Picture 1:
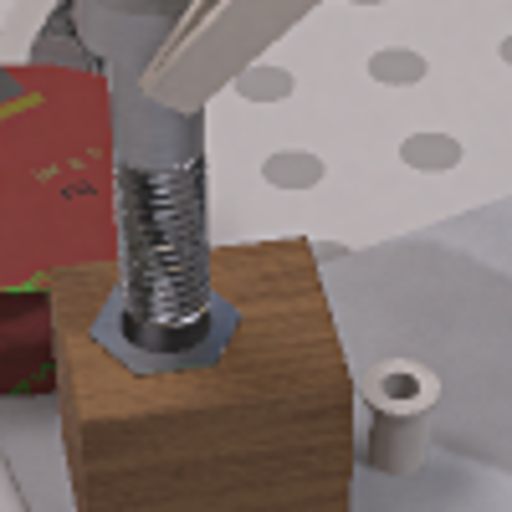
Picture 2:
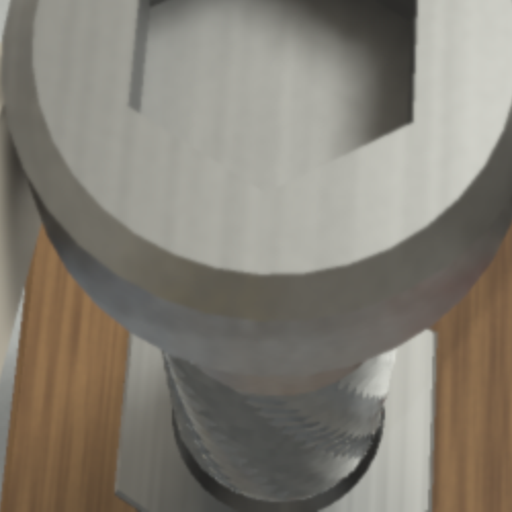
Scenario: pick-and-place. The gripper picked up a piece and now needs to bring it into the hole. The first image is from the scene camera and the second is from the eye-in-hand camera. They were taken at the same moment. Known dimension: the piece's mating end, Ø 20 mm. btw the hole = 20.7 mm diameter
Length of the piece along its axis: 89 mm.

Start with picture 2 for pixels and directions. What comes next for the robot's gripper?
It's lined up and straight, so guide it straight in.
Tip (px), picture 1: (165, 300)
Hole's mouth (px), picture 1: (165, 322)
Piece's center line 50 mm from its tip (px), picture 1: (157, 119)
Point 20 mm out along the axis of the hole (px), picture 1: (162, 253)
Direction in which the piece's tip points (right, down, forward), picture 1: [-0.02, 0.66, 0.75]
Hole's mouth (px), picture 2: (278, 410)
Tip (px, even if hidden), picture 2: (279, 399)
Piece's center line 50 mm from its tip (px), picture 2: (277, 244)
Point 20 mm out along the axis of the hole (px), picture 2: (277, 360)
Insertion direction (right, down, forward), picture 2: [0.01, 0.42, 0.91]
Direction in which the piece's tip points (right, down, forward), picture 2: [0.01, 0.42, 0.91]
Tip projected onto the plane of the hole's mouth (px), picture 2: (279, 413)
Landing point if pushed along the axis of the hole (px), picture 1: (166, 321)
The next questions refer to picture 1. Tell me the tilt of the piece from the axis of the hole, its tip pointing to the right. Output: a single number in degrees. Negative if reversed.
0
